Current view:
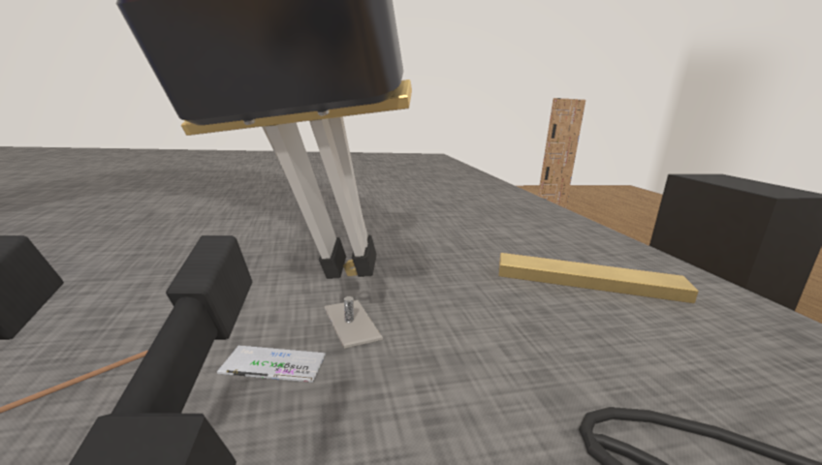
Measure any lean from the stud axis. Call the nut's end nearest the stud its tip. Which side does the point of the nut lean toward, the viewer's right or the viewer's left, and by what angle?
The viewer's right, 14°
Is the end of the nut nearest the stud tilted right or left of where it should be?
right
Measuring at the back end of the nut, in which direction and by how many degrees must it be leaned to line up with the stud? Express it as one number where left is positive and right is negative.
-14°
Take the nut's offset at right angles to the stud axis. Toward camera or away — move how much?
9.9 mm toward the camera.
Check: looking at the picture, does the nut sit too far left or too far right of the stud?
Too far right
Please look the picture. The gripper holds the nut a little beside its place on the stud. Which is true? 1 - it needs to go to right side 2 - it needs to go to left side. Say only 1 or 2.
2
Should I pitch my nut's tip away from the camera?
No.
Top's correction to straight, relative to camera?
19° away from the camera.
